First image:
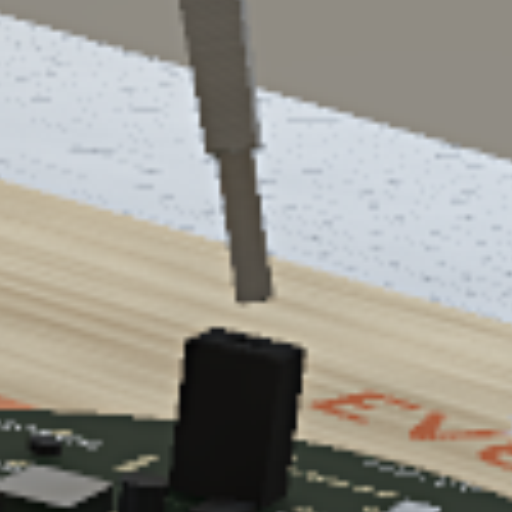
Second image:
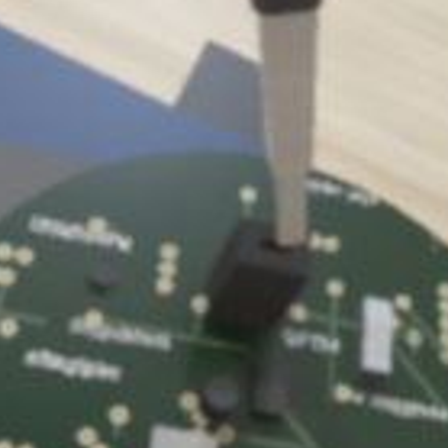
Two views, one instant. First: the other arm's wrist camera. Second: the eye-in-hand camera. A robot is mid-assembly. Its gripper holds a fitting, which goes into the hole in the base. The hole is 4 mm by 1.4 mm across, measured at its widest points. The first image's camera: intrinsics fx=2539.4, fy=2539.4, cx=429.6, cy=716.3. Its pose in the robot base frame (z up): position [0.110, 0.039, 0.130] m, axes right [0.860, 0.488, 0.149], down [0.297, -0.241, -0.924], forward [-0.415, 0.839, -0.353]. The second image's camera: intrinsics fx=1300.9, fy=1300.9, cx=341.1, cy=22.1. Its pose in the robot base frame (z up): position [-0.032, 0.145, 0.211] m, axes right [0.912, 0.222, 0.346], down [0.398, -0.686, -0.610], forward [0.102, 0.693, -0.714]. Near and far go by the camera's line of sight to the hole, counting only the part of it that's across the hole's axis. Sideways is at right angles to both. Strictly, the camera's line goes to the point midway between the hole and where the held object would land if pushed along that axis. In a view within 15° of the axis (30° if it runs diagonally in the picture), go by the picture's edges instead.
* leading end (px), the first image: [255, 302]
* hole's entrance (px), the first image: [246, 341]
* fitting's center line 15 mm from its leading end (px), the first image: [232, 136]
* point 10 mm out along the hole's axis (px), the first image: [260, 234]
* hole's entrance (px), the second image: [275, 246]
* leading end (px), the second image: [292, 241]
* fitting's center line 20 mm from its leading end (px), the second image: [289, 121]
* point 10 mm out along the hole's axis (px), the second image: [302, 205]
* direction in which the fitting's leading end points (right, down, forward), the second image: [-0.01, 0.77, 0.64]
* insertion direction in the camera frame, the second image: [-0.35, 0.61, 0.71]
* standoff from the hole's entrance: 4 mm
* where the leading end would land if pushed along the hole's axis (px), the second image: [281, 257]
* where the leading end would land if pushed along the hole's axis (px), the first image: [250, 345]
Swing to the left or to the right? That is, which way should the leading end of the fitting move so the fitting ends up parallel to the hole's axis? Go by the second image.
left
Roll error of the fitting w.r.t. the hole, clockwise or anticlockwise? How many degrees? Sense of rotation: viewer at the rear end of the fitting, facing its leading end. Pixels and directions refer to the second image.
Hard to tell from this view: somewhere between 4 deg anticlockwise and 36 deg anticlockwise. I'd look again from closer, or from another side.
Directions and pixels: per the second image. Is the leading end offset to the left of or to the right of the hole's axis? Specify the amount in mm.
right, 1 mm
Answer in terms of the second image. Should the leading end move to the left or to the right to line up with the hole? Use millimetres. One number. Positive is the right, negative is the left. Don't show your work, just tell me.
-1
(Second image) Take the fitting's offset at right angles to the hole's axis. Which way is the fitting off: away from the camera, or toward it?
toward
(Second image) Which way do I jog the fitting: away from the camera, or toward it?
away
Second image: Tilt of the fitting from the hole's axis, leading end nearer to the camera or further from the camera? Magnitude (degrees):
0 deg
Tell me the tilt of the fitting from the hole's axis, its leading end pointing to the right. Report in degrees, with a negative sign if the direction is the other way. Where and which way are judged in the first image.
15
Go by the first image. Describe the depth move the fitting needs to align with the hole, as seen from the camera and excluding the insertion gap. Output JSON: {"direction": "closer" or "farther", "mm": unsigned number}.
{"direction": "farther", "mm": 2}
